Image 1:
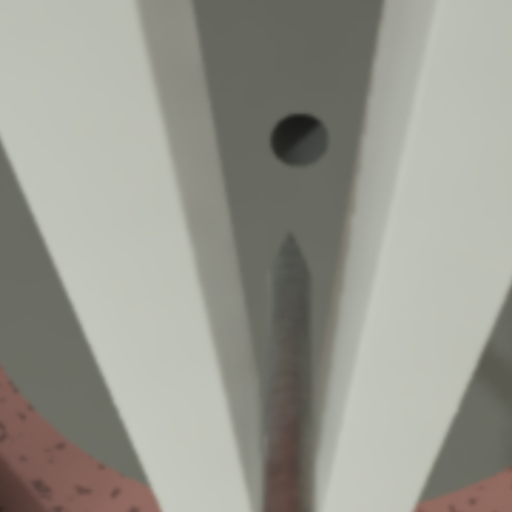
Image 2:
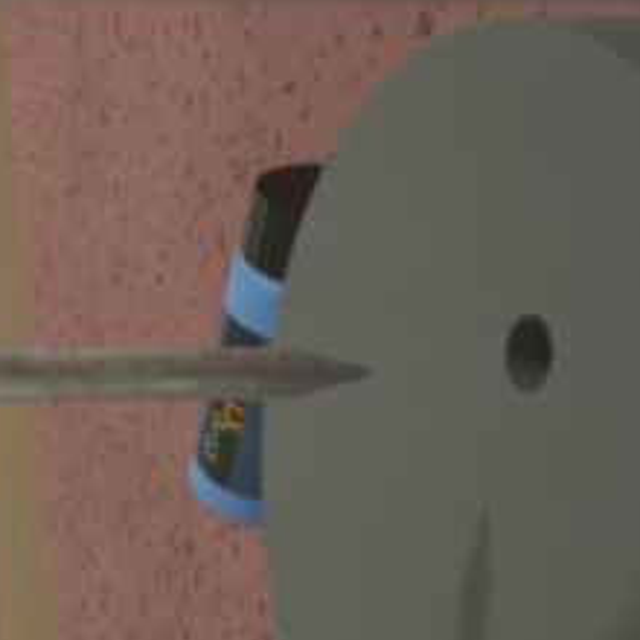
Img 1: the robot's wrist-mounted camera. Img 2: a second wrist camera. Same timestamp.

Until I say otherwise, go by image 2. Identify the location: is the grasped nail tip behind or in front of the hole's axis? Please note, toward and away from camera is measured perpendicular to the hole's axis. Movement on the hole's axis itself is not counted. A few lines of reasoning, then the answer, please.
Image 2: leading end at [370, 372], hole at [528, 354]
Image 1: leading end at [289, 234], hole at [299, 140]
Let g be the gap along the axis, d the offset away from image 2's camera, and s the offset downward in image 2
s ≈ 1.2 mm
In image 2 it looks 12.1 mm out along the axis: 0.86 g + 0.51 d = 12.1
In image 1 it looks -1.7 mm across the axis (right is positive): -0.65 d + 0.76 s = -1.7
Solving: g = 11.7 mm, d = 4.0 mm
Answer: Behind

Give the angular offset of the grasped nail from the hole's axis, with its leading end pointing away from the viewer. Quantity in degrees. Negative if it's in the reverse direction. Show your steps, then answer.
Leading end at [370, 372]
30 mm back along its center line: [29, 375]
If it were straight, that would be at [32, 380]
The difference has a component of 2.5 px away from the viewer
At about 2.28 px/mm, that's 2.5 / 2.28 = 1.1 mm
Its back end leans asin(1.1 / 30) = 2° that way, so its leading end points toward the viewer
Answer: -2
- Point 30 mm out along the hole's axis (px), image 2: [178, 362]
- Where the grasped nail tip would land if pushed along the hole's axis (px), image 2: [501, 369]
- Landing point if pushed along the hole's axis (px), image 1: [286, 171]

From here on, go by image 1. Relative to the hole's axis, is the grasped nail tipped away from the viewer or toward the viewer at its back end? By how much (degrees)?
1° away

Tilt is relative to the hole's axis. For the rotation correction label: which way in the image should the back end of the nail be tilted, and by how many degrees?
Right, 2°

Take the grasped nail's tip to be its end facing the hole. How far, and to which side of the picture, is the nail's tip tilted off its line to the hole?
2° to the right
